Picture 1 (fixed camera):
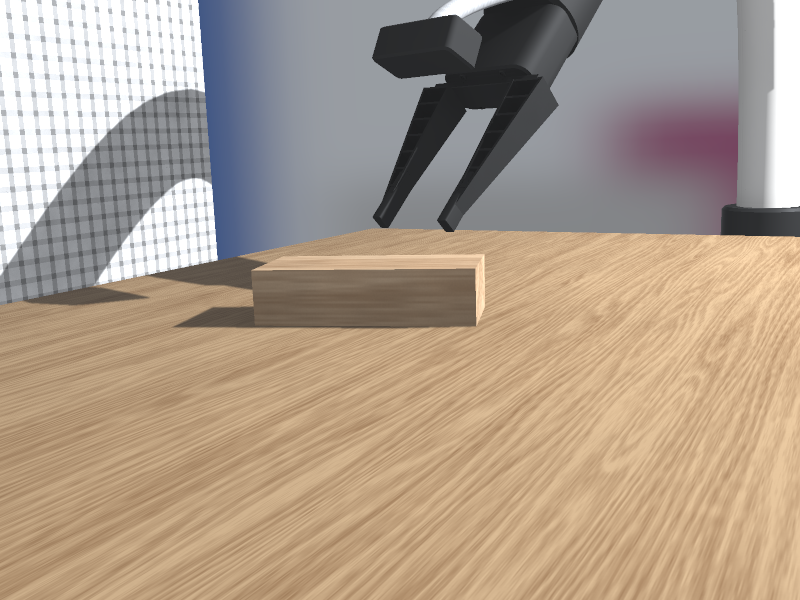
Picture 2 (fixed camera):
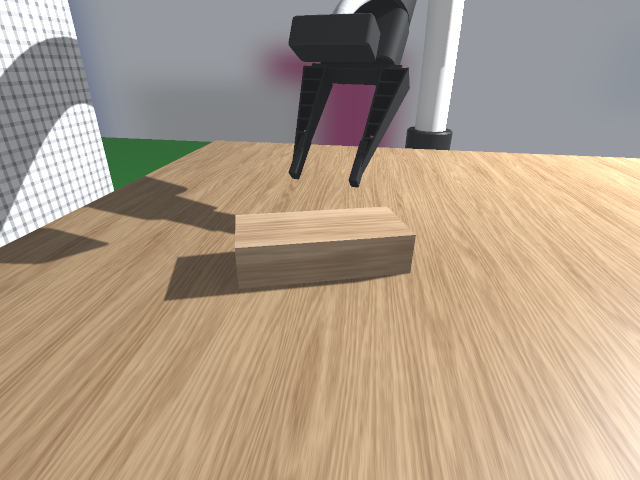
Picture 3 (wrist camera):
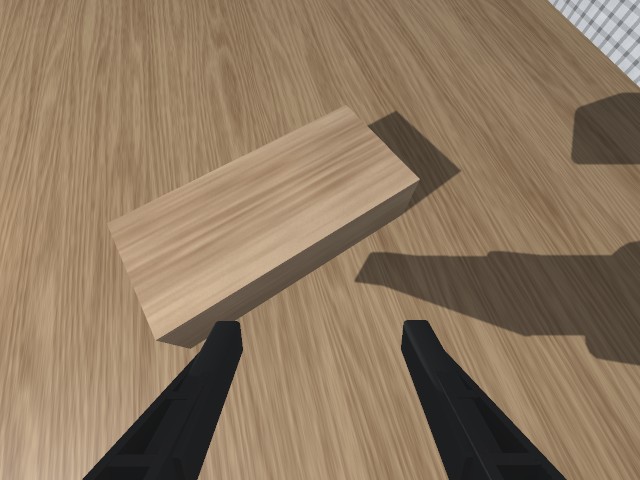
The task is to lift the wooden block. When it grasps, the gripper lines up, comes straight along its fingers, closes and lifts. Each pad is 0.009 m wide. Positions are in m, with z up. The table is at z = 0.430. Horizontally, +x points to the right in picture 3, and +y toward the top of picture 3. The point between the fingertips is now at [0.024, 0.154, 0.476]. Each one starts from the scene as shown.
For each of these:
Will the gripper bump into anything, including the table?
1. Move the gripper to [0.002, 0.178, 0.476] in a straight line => No.
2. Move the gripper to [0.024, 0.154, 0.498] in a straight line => No.
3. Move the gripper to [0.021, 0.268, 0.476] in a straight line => No.
